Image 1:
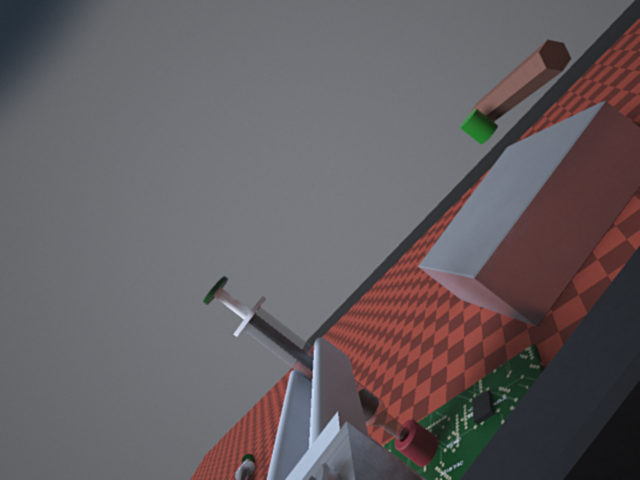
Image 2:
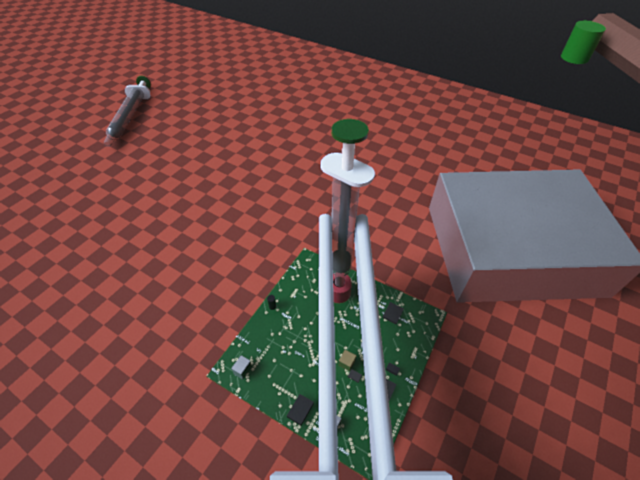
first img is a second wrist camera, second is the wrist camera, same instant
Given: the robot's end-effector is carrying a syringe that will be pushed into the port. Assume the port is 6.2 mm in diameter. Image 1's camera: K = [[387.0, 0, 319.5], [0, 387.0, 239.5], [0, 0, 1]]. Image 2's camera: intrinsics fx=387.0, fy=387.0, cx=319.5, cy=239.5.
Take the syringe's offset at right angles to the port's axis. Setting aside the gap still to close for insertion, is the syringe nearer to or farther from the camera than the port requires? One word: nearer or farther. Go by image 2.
nearer
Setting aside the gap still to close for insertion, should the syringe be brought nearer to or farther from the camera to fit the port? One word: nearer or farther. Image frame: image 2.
farther
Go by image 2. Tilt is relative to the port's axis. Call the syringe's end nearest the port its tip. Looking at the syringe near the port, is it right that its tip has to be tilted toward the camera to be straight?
No
